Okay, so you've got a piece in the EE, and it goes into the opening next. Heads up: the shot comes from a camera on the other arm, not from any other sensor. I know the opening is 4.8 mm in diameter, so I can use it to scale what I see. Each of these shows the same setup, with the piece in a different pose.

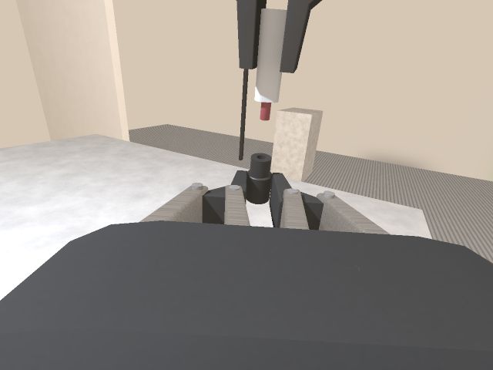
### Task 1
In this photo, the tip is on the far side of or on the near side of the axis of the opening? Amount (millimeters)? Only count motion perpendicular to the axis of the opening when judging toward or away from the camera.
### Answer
Near side, 1 mm

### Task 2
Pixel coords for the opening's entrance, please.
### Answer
[261, 157]

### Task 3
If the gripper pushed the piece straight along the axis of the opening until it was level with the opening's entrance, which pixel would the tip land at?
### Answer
[260, 158]

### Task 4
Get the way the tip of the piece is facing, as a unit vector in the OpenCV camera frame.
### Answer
[-0.06, 0.85, 0.52]

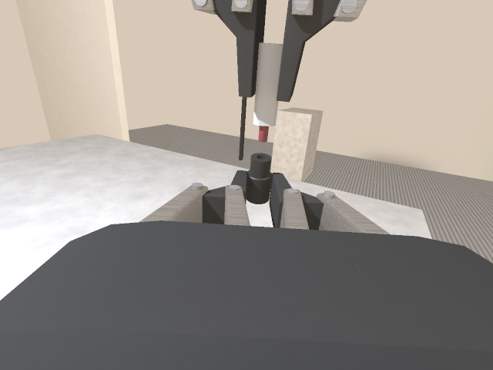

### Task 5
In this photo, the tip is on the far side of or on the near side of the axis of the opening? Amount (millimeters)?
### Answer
0 mm

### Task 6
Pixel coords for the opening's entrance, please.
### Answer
[261, 157]

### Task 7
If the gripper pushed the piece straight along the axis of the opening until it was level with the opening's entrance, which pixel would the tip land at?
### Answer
[261, 157]

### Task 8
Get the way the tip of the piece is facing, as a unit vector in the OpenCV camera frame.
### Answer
[-0.06, 0.85, 0.52]

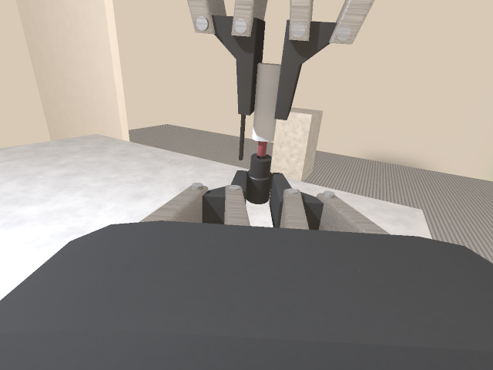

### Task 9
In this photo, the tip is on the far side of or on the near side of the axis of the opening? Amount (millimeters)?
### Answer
0 mm

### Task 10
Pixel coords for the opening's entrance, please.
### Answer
[261, 157]

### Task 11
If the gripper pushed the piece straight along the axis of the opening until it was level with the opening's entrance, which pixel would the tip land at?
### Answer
[261, 157]

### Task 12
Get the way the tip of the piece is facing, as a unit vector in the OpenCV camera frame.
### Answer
[-0.06, 0.85, 0.52]

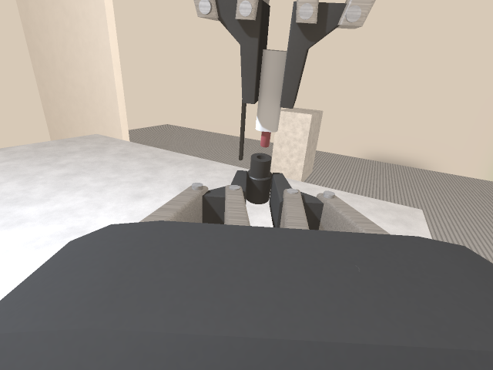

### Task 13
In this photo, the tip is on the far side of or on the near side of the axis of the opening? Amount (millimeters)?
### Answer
Near side, 1 mm

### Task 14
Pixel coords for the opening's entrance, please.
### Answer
[261, 157]

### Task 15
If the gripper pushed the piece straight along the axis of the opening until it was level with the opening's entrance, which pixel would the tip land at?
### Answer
[263, 157]

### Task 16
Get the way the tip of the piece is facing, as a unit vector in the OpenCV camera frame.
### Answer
[-0.07, 0.84, 0.53]

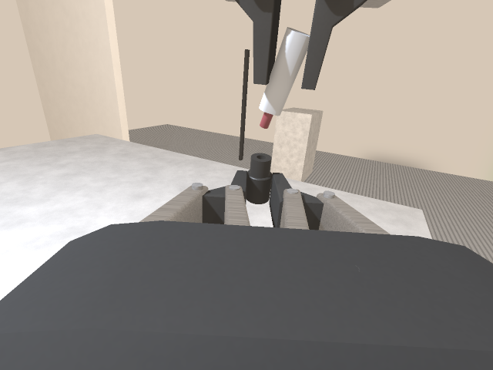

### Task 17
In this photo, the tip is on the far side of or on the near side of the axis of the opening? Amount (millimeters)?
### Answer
Far side, 3 mm

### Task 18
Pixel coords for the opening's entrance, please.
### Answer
[261, 157]

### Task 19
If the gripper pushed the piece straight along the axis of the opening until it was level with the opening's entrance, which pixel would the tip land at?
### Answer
[261, 154]

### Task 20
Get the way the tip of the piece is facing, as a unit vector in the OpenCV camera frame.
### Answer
[-0.29, 0.72, 0.63]

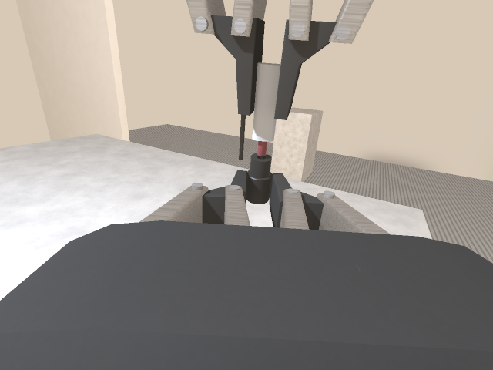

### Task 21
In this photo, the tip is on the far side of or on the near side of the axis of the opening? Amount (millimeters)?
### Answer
0 mm

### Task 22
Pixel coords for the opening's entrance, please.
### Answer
[261, 157]

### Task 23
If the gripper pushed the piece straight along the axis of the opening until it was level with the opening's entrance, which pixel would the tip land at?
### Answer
[261, 157]

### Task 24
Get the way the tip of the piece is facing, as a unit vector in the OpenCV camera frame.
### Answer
[-0.06, 0.85, 0.52]

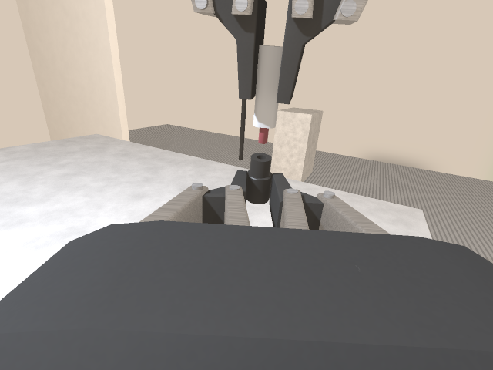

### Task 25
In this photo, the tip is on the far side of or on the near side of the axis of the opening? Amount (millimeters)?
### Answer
0 mm

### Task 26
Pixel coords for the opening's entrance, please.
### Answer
[261, 157]

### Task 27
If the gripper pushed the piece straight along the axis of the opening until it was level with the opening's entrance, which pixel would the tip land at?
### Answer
[261, 157]

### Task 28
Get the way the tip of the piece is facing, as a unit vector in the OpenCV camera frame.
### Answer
[-0.06, 0.85, 0.52]

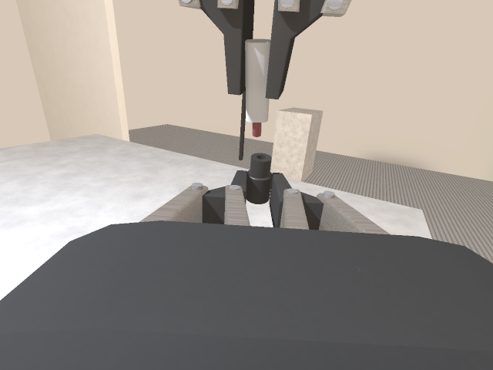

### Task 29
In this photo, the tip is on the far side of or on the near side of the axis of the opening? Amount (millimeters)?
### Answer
Far side, 4 mm

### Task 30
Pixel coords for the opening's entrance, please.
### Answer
[261, 157]

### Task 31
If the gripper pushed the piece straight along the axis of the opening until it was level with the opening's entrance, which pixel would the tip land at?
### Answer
[255, 153]

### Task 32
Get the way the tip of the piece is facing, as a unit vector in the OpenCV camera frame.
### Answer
[0.01, 0.75, 0.66]
